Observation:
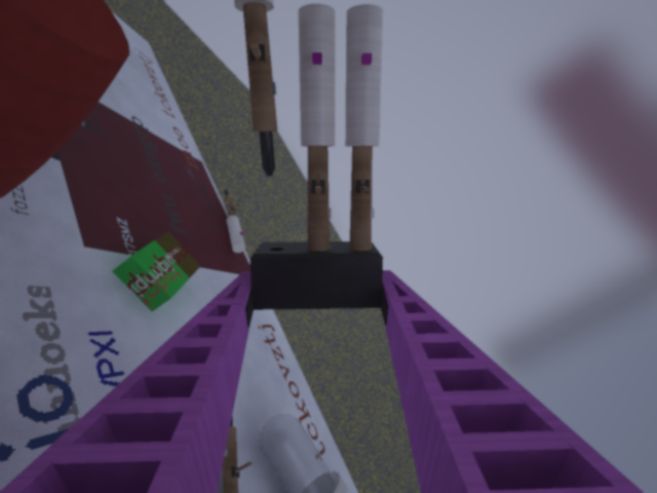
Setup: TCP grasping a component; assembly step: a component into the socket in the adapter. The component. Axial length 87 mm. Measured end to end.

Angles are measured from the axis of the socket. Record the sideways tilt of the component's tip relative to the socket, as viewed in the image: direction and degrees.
Right, 3°
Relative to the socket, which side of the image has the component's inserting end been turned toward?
Right
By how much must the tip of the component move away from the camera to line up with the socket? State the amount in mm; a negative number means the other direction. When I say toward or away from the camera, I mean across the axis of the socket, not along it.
+1.0
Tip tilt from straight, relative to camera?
3° away from the camera.
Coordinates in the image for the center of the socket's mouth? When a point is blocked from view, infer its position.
(276, 249)
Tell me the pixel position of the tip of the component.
(269, 175)
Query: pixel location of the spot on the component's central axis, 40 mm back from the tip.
(257, 37)
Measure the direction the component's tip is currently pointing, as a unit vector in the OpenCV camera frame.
[0.04, 0.96, 0.28]
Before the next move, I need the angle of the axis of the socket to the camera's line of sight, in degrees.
77°
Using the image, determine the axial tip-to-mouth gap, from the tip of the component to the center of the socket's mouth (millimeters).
24.9 mm
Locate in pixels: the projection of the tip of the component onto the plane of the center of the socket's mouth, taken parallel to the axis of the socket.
(272, 250)
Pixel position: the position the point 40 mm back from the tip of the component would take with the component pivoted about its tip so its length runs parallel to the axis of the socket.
(264, 40)
